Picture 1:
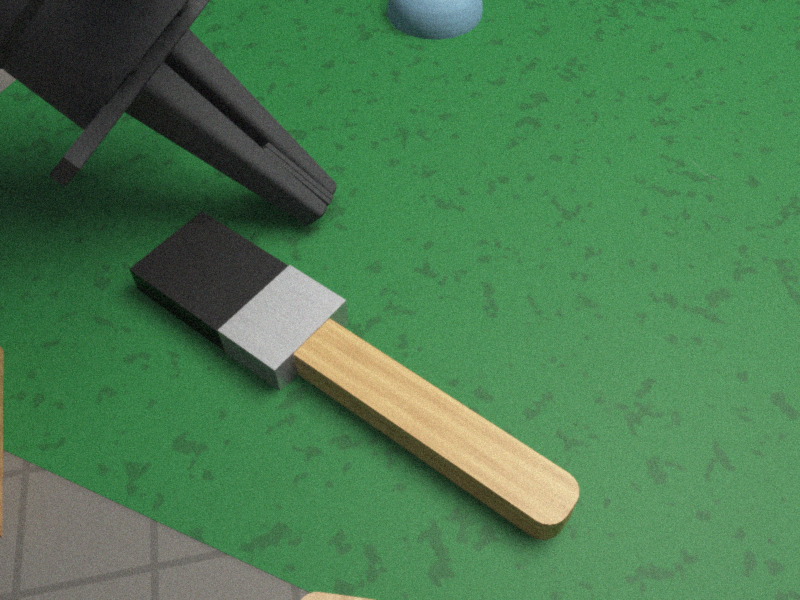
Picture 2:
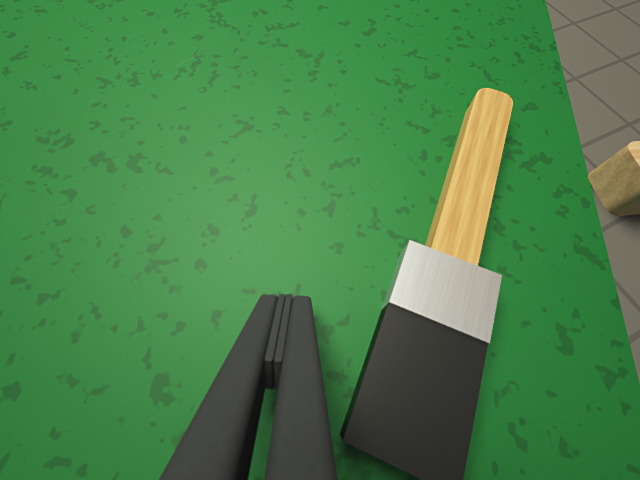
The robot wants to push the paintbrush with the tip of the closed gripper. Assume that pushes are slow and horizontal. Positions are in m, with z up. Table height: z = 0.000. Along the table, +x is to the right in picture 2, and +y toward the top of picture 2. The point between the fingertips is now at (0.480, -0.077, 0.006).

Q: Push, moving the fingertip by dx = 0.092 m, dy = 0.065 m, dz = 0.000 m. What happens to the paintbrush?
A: It slides, and turns clockwise by about 5° (seen from above).

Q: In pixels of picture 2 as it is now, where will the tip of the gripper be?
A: (491, 167)

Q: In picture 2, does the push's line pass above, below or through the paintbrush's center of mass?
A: Above it
